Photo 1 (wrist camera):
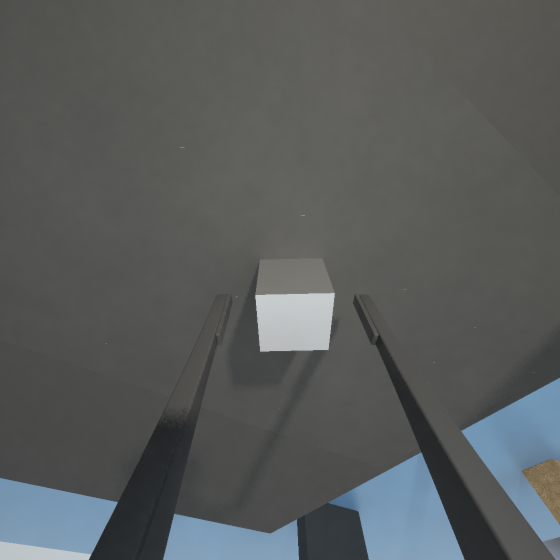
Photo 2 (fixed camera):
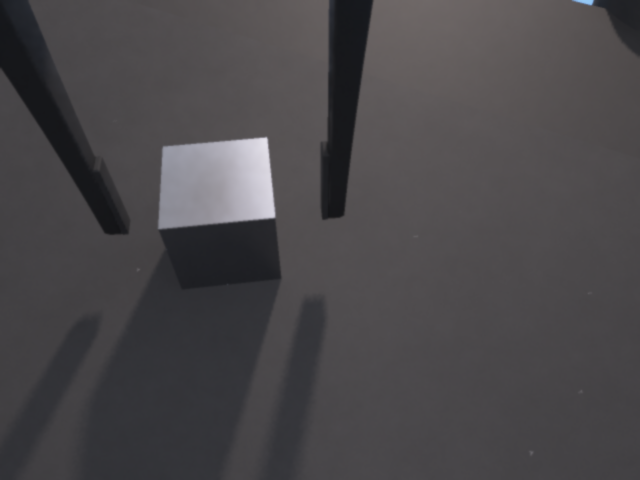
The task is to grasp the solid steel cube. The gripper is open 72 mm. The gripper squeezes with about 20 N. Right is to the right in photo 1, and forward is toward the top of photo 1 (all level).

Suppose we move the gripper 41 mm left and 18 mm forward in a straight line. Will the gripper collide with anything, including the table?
Yes
